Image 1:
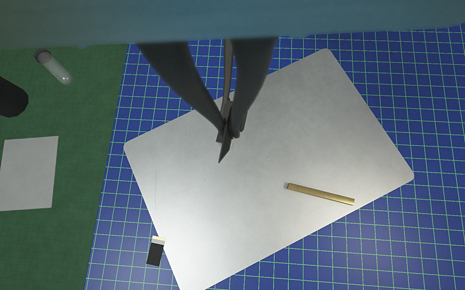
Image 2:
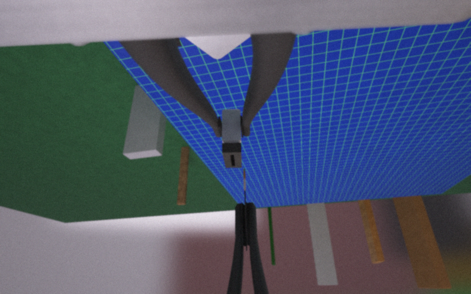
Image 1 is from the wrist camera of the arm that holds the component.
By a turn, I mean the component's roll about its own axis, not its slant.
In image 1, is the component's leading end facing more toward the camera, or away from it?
Away

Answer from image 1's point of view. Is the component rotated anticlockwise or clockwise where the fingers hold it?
Clockwise
